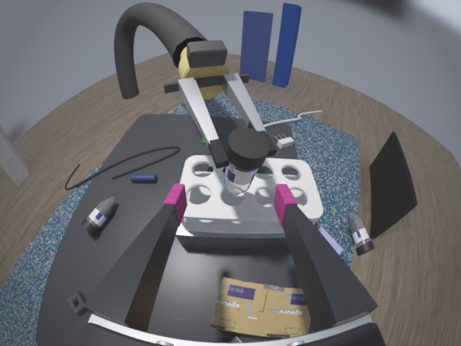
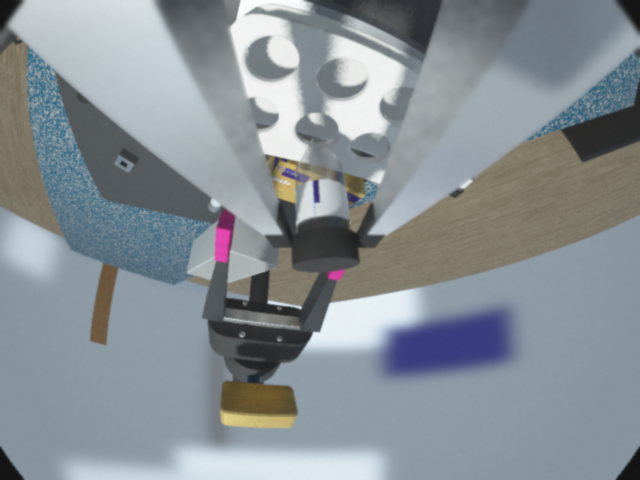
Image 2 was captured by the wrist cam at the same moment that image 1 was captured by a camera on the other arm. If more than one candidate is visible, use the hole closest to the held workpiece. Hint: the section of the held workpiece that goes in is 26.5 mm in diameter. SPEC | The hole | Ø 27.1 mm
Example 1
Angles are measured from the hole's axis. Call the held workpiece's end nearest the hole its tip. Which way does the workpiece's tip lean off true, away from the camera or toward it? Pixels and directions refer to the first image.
Away

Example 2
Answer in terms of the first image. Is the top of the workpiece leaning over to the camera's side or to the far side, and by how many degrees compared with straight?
To the camera's side, 4.6 degrees.

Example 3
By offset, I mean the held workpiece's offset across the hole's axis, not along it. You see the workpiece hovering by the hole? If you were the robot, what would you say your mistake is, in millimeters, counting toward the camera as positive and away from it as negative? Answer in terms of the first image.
+1.5 mm

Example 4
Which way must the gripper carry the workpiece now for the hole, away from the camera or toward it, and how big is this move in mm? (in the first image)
Away from the camera, 1.5 mm.

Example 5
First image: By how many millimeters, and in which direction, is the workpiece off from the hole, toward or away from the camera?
1.5 mm toward the camera

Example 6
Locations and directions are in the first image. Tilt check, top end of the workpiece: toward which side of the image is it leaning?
Right

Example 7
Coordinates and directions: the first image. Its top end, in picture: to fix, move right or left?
left
